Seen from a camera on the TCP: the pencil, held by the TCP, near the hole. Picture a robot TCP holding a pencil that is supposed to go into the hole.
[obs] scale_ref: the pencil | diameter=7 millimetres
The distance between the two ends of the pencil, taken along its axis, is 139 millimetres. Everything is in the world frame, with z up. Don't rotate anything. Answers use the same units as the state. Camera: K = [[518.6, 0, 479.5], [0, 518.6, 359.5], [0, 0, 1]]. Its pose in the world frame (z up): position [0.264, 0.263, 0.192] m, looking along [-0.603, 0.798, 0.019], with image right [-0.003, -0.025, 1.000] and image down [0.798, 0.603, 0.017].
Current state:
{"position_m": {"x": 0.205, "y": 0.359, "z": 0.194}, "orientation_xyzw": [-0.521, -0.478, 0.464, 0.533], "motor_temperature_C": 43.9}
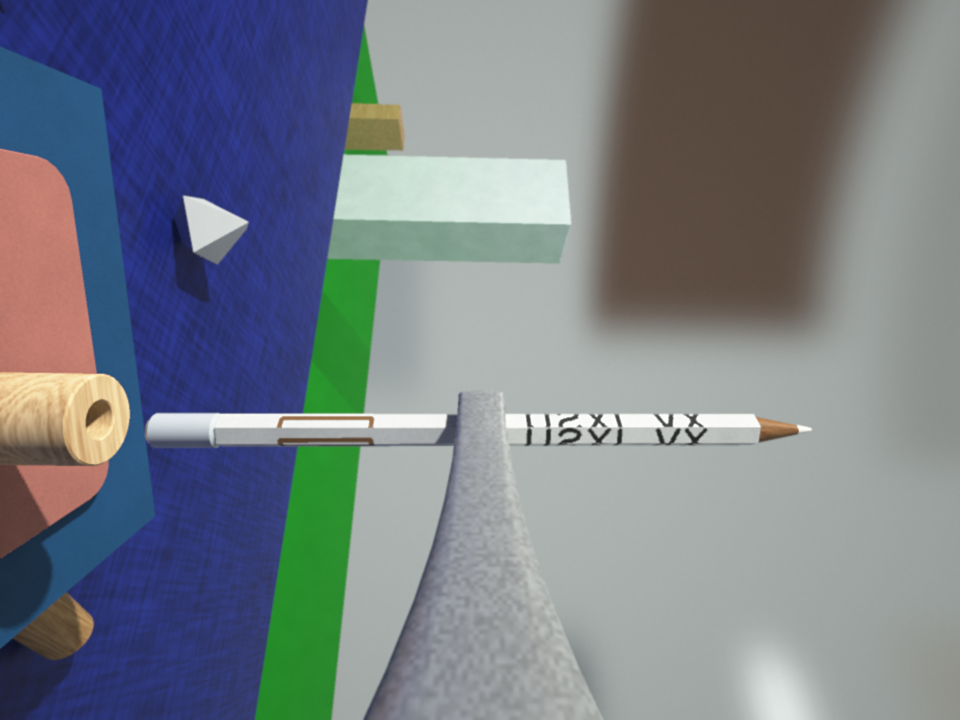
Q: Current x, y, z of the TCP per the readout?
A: {"x": 0.205, "y": 0.359, "z": 0.194}
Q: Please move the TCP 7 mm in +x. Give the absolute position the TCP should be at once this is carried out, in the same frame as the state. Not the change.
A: {"x": 0.212, "y": 0.359, "z": 0.194}
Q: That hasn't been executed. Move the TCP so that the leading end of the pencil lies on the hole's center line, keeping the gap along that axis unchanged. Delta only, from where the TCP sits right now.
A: {"x": -0.003, "y": 0.000, "z": 0.000}
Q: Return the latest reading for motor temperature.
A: 43.9 C
